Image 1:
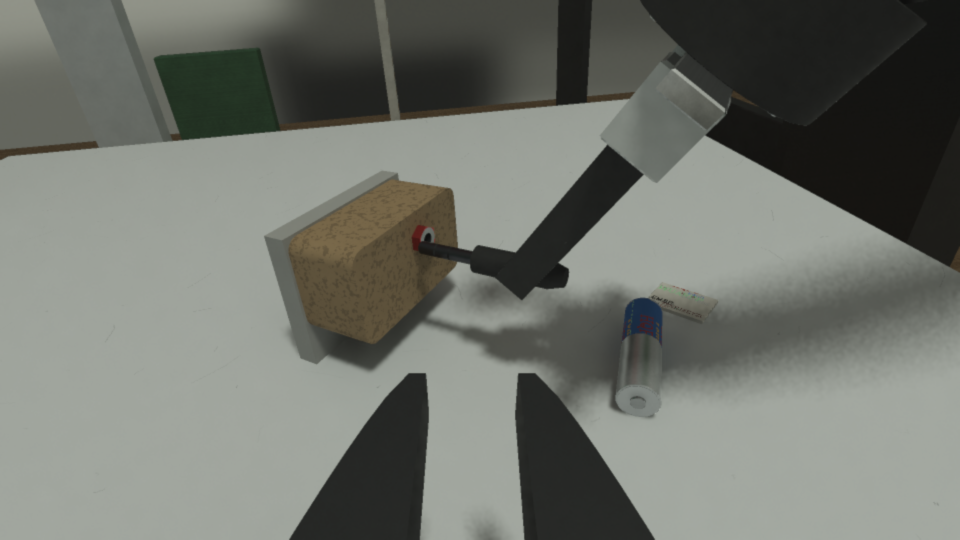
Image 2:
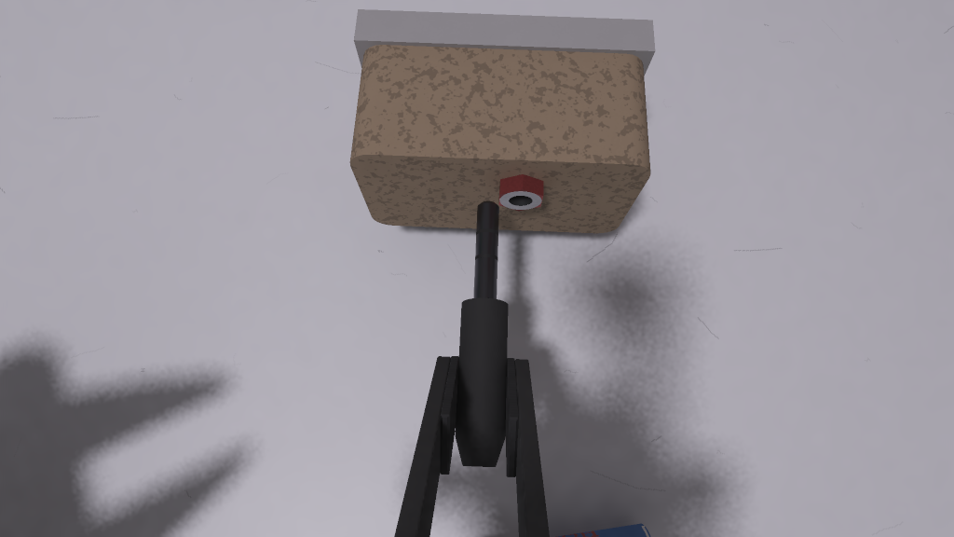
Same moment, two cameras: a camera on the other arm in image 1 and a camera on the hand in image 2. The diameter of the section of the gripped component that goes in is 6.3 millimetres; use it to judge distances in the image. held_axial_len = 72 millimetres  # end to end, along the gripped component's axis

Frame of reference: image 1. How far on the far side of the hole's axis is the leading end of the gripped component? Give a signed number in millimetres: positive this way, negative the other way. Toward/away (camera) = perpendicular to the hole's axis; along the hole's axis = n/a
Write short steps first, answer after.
Image 1: tip at (420, 247), hole at (427, 239)
Image 2: tip at (488, 204), hole at (520, 200)
Let g be the gap along the axis, d the offset away from image 1's camera, and s the offset downward in image 1
s ≈ 4.2 mm
In image 1 it looks -2.6 mm out along the axis: 0.86 g + 0.52 d = -2.6
In image 2 it looks -9.3 mm across the axis (right is positive): 0.8 d - 0.6 s = -9.3
Solving: g = 2.1 mm, d = -8.5 mm
=> -8.5
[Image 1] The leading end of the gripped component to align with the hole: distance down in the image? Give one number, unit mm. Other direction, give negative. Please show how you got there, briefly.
Tip at (420, 247), hole at (427, 239)
Gap along the axis ≈ 2.1 mm
Pushed straight in, it lands at (416, 246)
Its miss has a component of 8.6 px down in the image
Scale that way ≈ 2.07 px/mm
Offset = 8.6 / 2.07 = 4.2 mm
=> -4.2
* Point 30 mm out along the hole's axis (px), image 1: (482, 250)
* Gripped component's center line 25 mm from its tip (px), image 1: (466, 256)
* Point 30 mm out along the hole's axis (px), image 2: (519, 299)
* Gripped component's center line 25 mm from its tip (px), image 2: (485, 286)
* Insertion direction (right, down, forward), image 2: [0.04, -0.95, 0.32]
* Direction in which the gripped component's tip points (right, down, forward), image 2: [0.04, -0.95, 0.32]
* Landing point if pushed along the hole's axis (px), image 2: (488, 197)
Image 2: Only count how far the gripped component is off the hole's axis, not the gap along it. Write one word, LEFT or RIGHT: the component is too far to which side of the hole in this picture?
LEFT
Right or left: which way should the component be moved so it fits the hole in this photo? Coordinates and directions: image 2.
right
